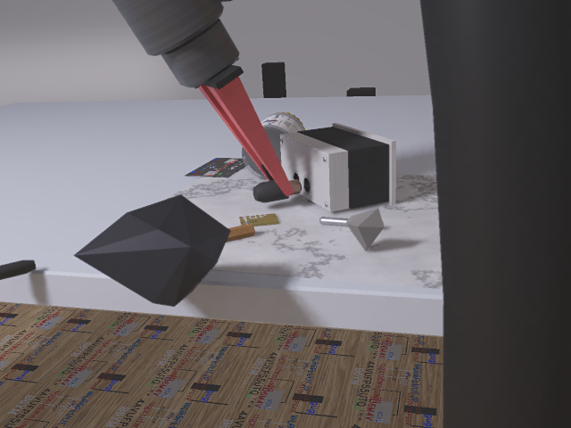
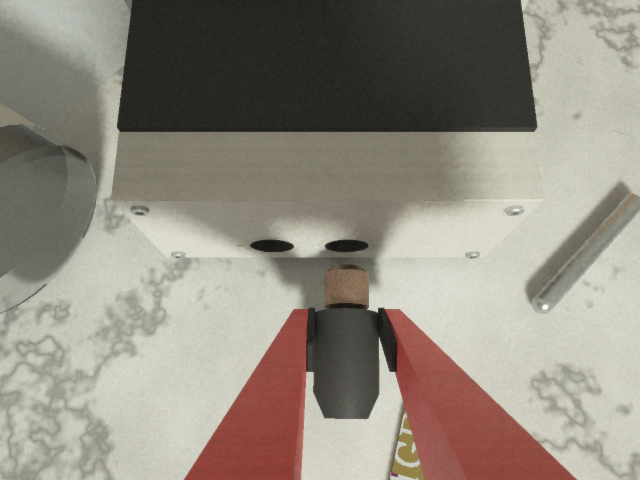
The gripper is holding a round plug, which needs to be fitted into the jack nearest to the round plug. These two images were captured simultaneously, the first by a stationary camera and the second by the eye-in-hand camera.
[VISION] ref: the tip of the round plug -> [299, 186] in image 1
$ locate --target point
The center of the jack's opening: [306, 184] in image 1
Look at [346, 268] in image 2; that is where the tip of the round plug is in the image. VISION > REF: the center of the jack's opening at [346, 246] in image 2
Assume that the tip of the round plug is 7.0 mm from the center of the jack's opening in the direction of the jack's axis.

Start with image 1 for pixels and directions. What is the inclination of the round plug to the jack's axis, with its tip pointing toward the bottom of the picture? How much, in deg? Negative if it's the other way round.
0

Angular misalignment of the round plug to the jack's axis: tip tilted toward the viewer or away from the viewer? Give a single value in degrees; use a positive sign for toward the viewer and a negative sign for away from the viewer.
1
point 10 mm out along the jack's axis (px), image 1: [296, 186]
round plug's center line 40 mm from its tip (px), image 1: [259, 193]
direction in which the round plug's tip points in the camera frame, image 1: [0.92, -0.18, 0.34]
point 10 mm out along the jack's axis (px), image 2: [347, 277]
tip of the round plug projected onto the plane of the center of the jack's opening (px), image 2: [346, 246]
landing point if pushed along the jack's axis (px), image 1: [306, 185]
